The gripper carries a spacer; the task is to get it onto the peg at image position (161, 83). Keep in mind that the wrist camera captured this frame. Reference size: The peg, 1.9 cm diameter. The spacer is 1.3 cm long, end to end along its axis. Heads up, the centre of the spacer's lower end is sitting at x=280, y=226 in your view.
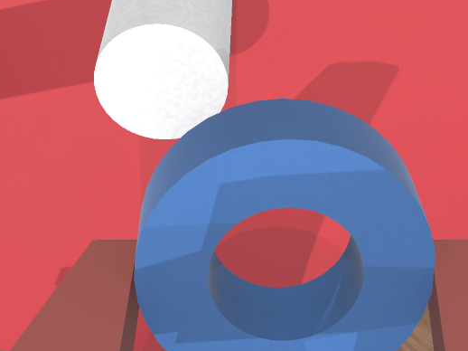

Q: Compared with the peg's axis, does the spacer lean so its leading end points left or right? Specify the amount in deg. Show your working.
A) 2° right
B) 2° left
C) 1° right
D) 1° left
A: Leading end at x=280, y=226
10 mm back along its center line: x=284, y=264
If it were straight, that would be at x=281, y=273
The difference has a component of 2.2 px right
At about 7.55 px/mm, that's 2.2 / 7.55 = 0.3 mm
Its rear end leans asin(0.3 / 10) = 2° that way, so its leading end points left
=> B
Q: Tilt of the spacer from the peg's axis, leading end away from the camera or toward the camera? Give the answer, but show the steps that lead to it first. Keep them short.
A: Leading end at x=280, y=226
10 mm back along its center line: x=284, y=264
If it were straight, that would be at x=281, y=273
The difference has a component of 9.2 px toward the camera
At about 5.76 px/mm, that's 9.2 / 5.76 = 1.6 mm
Its rear end leans asin(1.6 / 10) = 9° that way, so its leading end points away from the camera
=> Away
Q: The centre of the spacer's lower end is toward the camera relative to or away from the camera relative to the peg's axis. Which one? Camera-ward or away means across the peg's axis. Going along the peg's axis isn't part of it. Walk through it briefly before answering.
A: Leading end at x=280, y=226, peg at x=161, y=83
Gap along the axis ≈ 13.9 mm
Pushed straight on, it lands at x=279, y=169
Its miss has a component of 78.2 px away from the camera
Scale that way ≈ 5.72 px/mm
Offset = 78.2 / 5.72 = 13.7 mm
=> Away
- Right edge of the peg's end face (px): x=227, y=88
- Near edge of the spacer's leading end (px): x=290, y=98
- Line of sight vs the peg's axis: 31°
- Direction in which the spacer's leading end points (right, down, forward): [-0.07, -0.46, 0.89]
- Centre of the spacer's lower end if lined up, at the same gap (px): x=153, y=138
